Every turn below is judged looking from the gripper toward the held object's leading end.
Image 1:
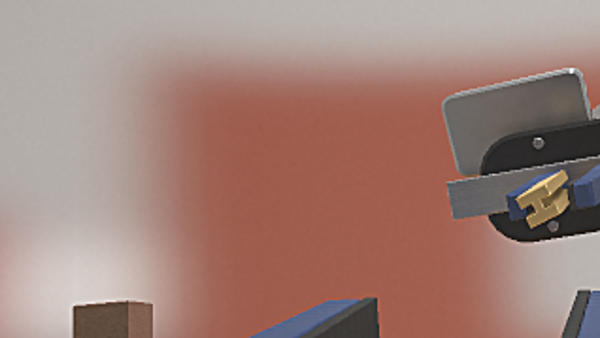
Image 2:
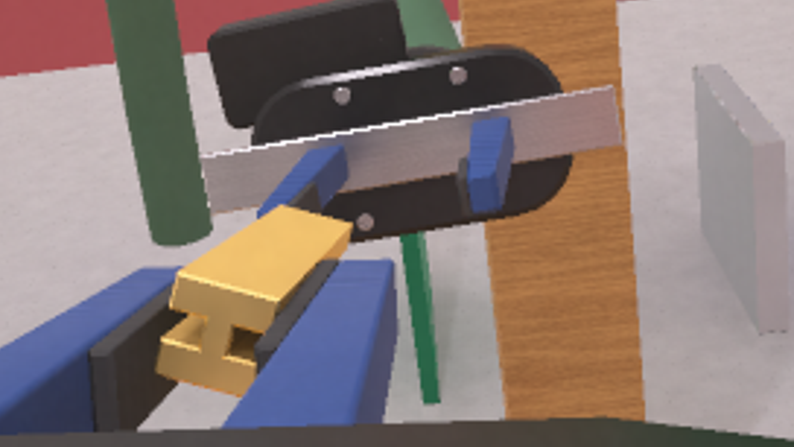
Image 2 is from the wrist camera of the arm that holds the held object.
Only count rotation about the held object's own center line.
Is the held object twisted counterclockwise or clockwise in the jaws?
Clockwise
